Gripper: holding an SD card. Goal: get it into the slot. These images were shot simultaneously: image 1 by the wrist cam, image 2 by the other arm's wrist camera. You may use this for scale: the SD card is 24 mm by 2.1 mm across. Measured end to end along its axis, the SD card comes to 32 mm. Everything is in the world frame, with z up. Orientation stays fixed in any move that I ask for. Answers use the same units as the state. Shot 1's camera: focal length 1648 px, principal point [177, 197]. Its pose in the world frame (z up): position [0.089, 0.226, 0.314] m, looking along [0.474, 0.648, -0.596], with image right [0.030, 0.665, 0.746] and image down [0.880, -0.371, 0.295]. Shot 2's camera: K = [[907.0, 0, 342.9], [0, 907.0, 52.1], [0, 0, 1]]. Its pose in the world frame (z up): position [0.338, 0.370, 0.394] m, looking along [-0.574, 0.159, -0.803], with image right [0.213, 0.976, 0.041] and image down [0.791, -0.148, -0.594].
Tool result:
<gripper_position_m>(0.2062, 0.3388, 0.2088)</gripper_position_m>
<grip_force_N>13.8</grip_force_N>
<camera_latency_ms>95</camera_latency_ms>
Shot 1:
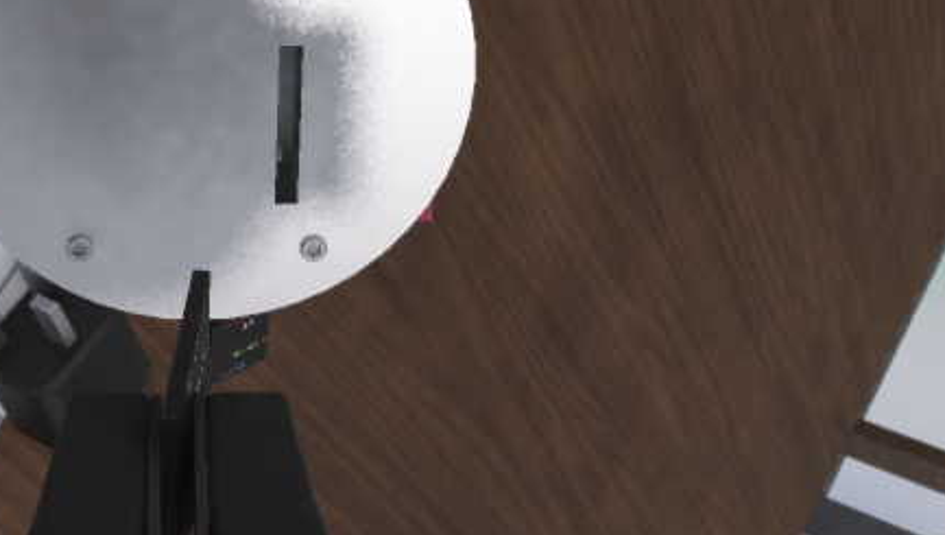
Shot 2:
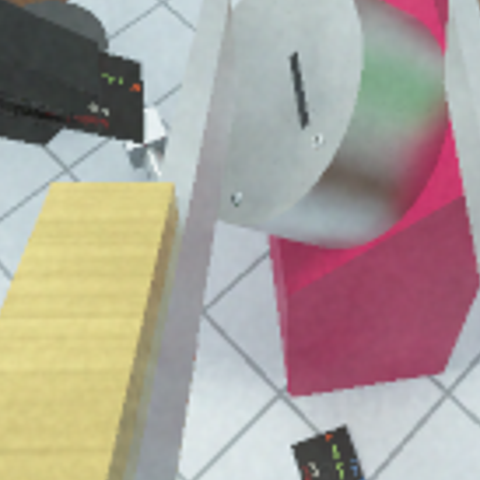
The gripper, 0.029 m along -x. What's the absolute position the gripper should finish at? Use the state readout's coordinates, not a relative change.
(0.1772, 0.3388, 0.2088)
